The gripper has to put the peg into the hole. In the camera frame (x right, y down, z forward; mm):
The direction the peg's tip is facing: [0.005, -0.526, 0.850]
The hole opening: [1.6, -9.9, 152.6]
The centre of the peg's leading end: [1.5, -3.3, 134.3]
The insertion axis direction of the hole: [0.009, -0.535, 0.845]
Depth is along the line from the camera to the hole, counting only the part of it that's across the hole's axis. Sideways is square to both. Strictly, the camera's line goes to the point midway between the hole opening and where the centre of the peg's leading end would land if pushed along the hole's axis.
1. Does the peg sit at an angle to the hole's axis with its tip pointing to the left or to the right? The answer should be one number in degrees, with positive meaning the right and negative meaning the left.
0
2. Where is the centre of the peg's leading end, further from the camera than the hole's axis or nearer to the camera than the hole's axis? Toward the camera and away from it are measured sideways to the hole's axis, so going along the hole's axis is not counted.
Nearer
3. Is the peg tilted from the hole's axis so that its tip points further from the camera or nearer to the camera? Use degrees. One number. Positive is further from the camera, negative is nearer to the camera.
1
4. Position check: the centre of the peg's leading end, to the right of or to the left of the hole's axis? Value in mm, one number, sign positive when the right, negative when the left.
0.1
